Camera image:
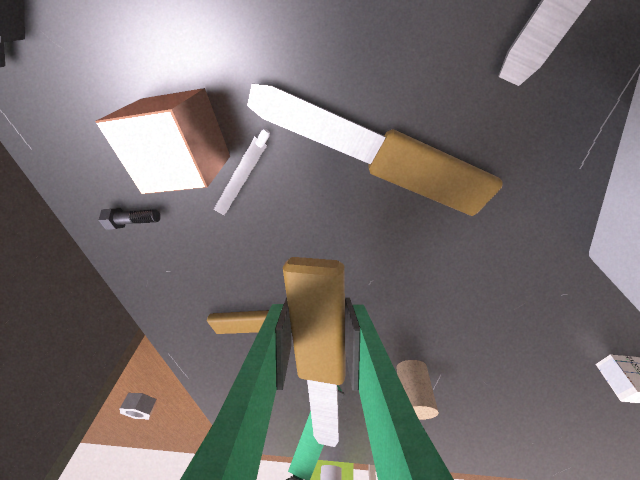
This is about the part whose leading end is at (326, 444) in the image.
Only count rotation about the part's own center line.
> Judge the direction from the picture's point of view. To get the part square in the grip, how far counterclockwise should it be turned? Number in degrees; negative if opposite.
13

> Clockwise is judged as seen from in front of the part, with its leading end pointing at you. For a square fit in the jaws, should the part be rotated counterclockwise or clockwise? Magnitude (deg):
13° clockwise

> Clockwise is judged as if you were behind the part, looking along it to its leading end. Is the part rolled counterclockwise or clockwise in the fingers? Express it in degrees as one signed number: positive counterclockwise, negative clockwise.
-13
